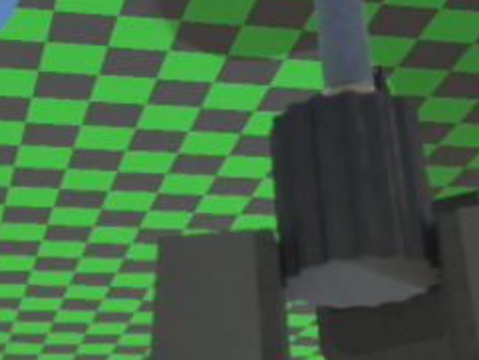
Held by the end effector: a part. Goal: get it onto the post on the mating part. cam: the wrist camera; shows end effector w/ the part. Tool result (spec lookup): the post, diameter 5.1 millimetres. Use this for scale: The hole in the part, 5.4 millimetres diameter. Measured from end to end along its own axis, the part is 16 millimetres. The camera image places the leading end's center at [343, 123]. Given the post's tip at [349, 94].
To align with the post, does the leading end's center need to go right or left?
Right
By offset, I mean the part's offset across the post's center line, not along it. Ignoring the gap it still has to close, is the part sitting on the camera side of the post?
Yes
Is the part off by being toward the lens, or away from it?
Toward the lens, 1.4 mm.
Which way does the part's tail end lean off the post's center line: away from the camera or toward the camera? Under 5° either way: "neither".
neither
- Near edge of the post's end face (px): [348, 83]
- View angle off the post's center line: 64°
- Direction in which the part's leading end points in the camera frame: [-0.06, -0.83, 0.56]
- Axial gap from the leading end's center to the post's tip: 3.7 mm
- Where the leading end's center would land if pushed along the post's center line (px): [340, 89]
